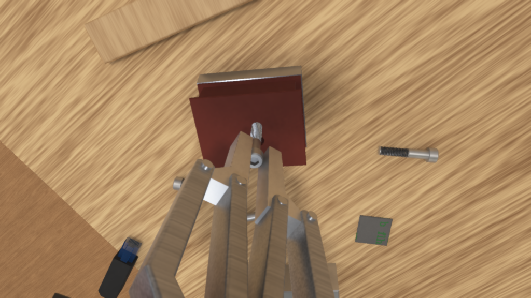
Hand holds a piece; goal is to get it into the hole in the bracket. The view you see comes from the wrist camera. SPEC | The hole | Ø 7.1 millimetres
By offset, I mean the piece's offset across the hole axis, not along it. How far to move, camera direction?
11 mm away from the camera.
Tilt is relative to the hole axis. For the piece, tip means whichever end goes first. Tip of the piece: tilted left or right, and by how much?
Left by 3°
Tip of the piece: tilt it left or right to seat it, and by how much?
Right by 3°
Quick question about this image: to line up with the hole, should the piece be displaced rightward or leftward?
It should be displaced rightward.
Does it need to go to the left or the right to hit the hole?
right
